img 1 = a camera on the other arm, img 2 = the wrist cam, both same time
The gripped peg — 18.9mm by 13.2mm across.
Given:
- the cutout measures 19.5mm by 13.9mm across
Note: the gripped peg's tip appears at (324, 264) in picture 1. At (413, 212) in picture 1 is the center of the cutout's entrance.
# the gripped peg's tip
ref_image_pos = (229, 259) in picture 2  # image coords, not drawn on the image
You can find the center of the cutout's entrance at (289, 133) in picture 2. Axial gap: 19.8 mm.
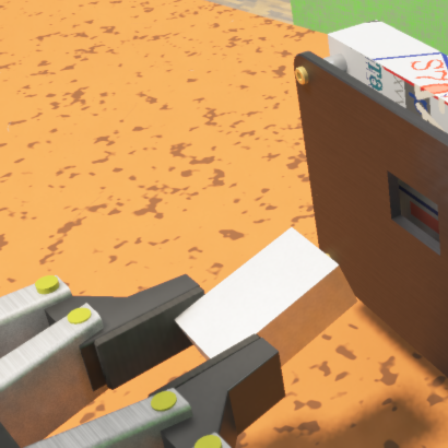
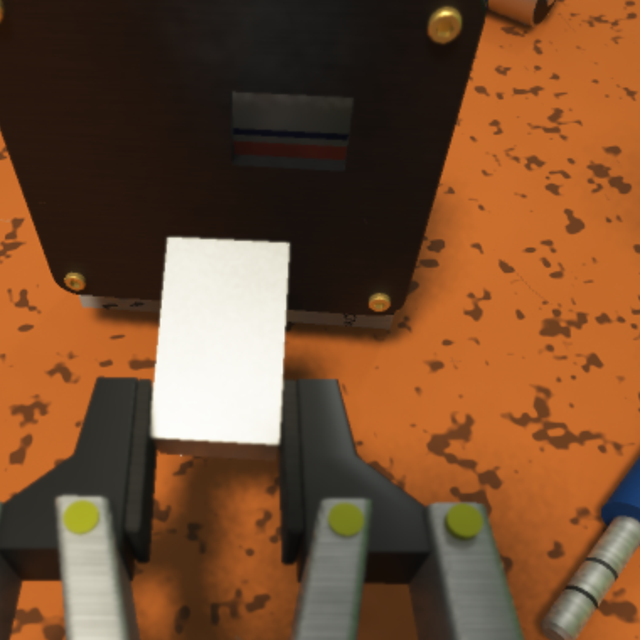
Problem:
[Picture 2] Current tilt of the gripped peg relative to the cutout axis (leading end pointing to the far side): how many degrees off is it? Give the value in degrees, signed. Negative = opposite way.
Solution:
-17
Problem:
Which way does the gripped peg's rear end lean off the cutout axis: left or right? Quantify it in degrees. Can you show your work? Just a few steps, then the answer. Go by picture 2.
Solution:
Leading end at (229, 259)
30 mm back along its center line: (216, 438)
If it were straight, that would be at (205, 415)
The difference has a component of 12.8 px right
At about 6.7 px/mm, that's 12.8 / 6.7 = 1.9 mm
Its rear end leans asin(1.9 / 30) = 4° that way, so its leading end points left
So: 4 deg right
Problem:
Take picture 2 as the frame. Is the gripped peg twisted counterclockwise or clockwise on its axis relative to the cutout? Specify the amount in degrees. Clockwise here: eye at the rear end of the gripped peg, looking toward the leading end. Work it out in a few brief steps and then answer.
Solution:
Across its leading end, its midline runs from (172, 256) to (287, 262)
Matched to the cutout, that would run from (172, 257) to (287, 261)
So it's rolled about 2° clockwise
So: 2 deg clockwise
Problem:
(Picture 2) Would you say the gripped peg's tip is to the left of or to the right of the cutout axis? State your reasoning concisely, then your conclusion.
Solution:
Leading end at (229, 259), cutout at (289, 133)
Gap along the axis ≈ 19.8 mm
Pushed straight in, it lands at (242, 177)
Its miss has a component of 41.2 px left
Scale that way ≈ 5.84 px/mm
Offset = 41.2 / 5.84 = 7.1 mm
So: Left
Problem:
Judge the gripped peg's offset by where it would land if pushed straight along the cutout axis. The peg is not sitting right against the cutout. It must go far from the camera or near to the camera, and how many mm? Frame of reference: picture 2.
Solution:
Near to the camera, by 10.1 mm.
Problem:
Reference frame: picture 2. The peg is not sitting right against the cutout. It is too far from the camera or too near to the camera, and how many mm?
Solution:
Too far from the camera, by 10.1 mm.
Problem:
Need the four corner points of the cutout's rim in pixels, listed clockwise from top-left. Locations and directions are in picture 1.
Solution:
(387, 170), (437, 205), (440, 255), (391, 219)
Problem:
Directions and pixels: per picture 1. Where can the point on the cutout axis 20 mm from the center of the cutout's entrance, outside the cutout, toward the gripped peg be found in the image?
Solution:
(338, 246)
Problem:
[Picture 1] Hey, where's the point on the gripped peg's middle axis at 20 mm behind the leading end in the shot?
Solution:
(253, 322)
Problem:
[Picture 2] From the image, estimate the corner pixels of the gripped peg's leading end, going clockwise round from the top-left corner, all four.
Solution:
(167, 237), (289, 243), (285, 280), (176, 274)
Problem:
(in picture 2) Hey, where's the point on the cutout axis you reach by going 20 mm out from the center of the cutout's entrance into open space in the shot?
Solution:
(280, 219)
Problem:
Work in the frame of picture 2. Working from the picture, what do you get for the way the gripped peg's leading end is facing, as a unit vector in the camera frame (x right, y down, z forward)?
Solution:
[0.06, -0.98, 0.21]
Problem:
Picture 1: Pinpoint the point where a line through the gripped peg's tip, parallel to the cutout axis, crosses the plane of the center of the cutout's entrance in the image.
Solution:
(396, 230)
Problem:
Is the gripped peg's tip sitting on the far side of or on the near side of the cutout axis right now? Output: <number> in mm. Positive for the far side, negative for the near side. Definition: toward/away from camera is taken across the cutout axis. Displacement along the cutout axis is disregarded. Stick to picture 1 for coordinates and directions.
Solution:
12.1
